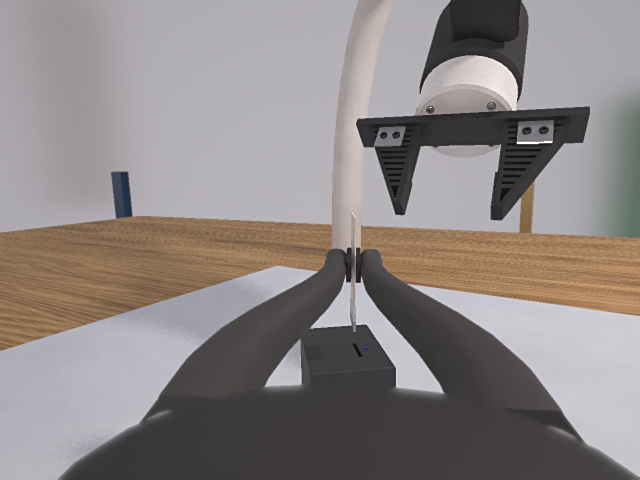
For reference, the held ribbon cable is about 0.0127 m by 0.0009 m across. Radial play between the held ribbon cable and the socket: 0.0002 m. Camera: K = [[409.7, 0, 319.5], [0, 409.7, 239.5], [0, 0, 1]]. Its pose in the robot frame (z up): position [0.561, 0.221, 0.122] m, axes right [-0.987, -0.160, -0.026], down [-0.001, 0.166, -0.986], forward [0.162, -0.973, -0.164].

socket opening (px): [357, 349]
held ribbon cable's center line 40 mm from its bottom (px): [353, 223]
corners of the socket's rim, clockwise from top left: [351, 342], [355, 342], [362, 356], [359, 356]
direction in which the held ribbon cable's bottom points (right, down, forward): [0.01, 0.97, 0.24]
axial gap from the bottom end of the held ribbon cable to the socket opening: 12.0 mm
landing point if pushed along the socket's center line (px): [353, 353]
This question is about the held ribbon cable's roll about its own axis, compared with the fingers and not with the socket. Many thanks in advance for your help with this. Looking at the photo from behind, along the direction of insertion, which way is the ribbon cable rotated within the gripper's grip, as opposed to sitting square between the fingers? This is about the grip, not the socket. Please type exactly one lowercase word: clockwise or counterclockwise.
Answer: counterclockwise
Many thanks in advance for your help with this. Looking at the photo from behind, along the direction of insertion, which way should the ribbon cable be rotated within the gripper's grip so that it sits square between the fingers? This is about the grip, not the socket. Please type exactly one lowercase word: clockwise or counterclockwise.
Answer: clockwise
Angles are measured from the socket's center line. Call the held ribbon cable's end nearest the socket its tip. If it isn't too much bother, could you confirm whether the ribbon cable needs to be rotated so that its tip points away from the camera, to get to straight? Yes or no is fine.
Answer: No
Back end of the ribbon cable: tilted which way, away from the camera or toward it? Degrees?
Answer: Toward the camera, 4°
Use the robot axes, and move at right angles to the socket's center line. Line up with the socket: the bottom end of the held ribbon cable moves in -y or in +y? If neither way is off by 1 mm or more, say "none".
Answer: -y
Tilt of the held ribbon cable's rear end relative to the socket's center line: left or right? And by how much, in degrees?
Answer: right, 1 deg
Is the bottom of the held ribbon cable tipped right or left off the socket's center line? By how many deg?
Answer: left, 1 deg
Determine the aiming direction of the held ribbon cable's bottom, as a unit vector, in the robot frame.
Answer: [0.02, -0.07, -1.00]
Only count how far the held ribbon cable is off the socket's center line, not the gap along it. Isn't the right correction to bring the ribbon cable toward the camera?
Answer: No
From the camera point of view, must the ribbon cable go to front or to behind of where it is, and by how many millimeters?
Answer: To behind, 4.1 mm
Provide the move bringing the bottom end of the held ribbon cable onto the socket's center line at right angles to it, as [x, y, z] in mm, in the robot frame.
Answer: [-1.2, -4.2, 0.0]
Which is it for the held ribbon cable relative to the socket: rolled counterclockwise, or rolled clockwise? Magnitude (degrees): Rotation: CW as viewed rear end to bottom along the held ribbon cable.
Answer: clockwise, 6 deg
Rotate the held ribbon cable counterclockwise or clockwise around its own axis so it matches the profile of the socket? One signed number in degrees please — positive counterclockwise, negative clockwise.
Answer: 6
